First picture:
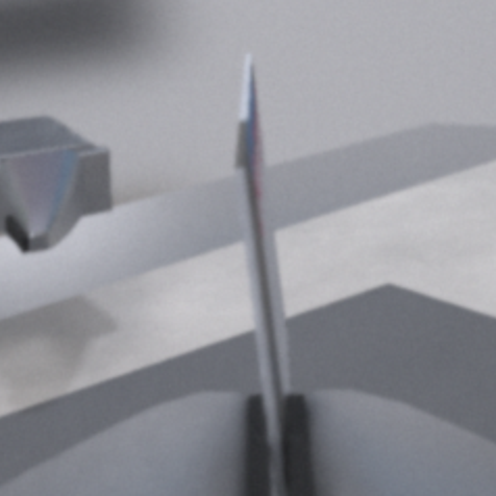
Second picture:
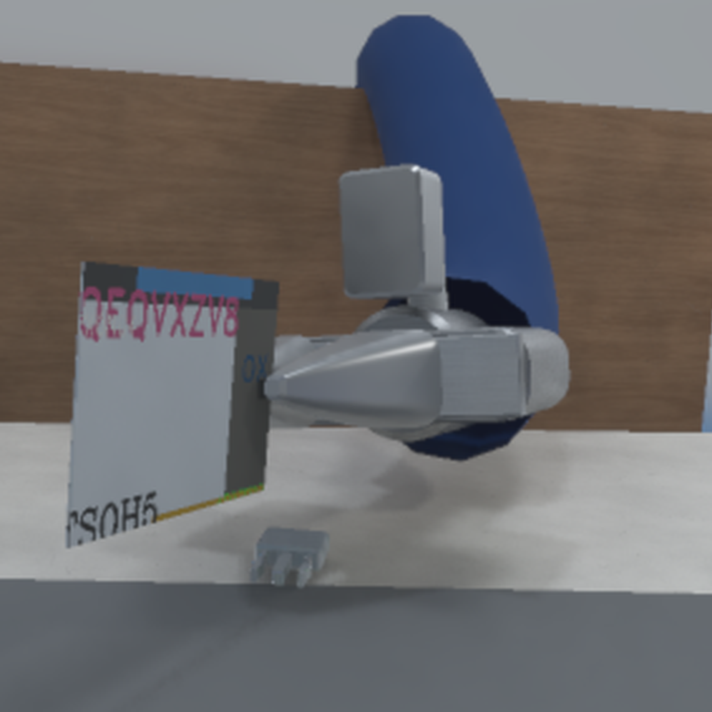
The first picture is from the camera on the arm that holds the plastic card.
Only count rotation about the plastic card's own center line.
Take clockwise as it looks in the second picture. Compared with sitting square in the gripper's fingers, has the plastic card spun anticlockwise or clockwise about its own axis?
clockwise
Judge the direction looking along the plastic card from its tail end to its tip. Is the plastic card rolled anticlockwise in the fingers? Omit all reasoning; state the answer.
yes
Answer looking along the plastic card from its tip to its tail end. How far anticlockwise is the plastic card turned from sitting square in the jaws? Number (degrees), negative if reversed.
-8
